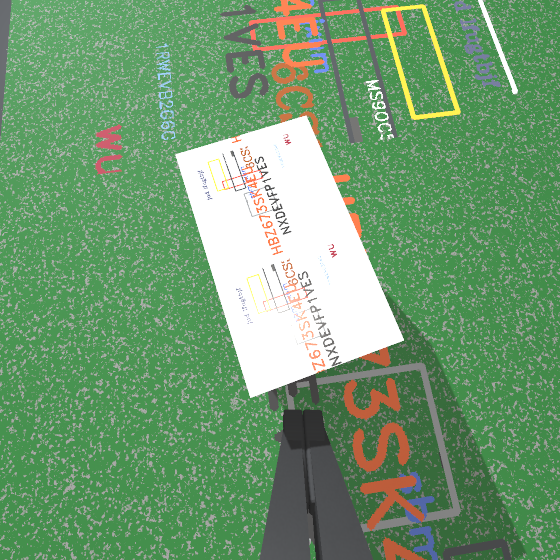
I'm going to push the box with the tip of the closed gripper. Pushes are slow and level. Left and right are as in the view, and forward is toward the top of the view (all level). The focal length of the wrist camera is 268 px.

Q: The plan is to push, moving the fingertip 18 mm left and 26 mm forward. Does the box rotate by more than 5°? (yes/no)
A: yes

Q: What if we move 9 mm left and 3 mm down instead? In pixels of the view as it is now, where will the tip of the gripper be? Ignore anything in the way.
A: [282, 414]
